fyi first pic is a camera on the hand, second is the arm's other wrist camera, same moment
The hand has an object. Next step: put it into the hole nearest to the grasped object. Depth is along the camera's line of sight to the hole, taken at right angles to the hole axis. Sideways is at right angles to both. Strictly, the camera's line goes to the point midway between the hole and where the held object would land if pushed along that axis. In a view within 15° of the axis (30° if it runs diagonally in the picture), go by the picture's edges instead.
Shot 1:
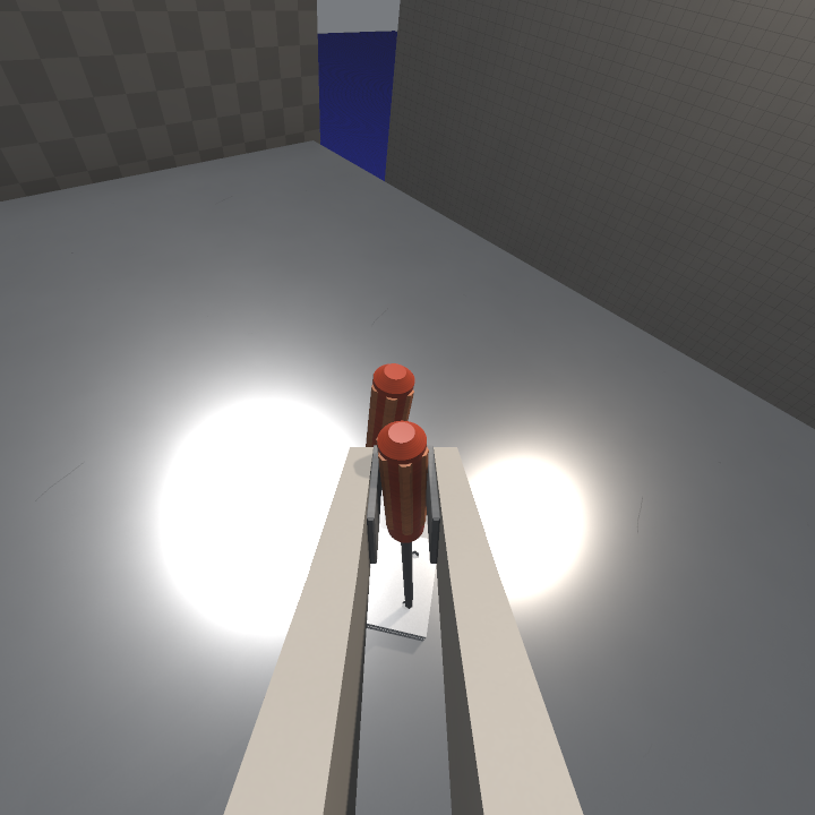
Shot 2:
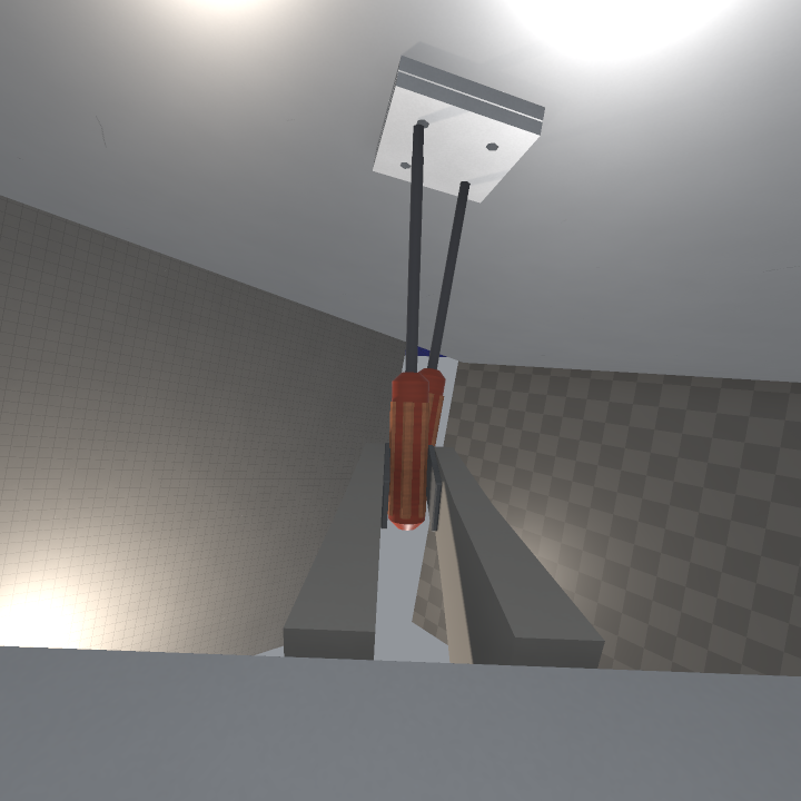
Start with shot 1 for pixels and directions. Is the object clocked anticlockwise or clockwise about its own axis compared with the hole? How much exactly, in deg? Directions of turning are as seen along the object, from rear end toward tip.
Hard to tell from this view: probably between 6° anticlockwise and 35° anticlockwise. I'd look again from closer, or from another side.
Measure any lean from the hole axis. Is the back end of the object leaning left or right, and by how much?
Left, 8°
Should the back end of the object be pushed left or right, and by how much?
Right, 8°
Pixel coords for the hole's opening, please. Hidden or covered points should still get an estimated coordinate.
[406, 604]
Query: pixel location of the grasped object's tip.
[409, 604]
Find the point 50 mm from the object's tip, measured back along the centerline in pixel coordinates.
[407, 565]
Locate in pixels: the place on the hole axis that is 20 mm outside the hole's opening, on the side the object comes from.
[412, 592]
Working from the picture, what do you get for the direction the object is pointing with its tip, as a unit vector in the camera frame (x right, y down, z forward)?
[0.02, 0.65, 0.76]
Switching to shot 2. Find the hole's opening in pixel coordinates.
[422, 124]
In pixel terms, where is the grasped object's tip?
[418, 127]
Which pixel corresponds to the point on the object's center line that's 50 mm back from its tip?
[414, 277]
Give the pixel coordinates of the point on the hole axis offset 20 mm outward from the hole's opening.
[412, 182]
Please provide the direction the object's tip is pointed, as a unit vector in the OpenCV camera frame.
[0.03, -1.00, -0.03]
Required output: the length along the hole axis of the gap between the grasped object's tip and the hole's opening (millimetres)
1.5 mm
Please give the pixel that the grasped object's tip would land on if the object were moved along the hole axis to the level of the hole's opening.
[419, 122]
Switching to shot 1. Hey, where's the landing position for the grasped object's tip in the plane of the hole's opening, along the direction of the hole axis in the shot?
[408, 605]
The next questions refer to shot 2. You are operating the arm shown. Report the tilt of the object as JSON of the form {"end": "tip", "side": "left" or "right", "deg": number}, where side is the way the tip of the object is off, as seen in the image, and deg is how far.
{"end": "tip", "side": "left", "deg": 9}
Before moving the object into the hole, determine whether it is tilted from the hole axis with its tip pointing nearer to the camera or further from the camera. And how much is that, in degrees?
Nearer, 2°
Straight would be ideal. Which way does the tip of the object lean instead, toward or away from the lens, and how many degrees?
Toward the lens, 2°
